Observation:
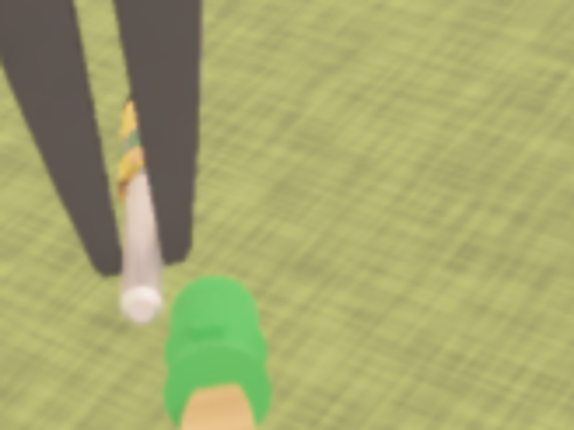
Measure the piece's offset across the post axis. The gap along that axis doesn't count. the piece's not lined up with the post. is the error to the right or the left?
to the right
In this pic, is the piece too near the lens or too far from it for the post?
Too near
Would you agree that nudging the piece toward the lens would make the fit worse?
Yes
